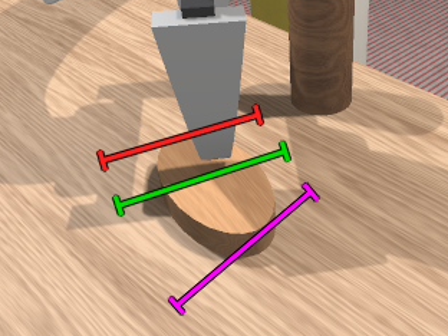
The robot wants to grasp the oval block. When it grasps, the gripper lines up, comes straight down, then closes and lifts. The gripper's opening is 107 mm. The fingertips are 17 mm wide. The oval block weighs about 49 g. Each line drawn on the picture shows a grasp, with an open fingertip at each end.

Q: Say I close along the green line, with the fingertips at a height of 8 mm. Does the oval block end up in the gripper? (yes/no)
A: yes
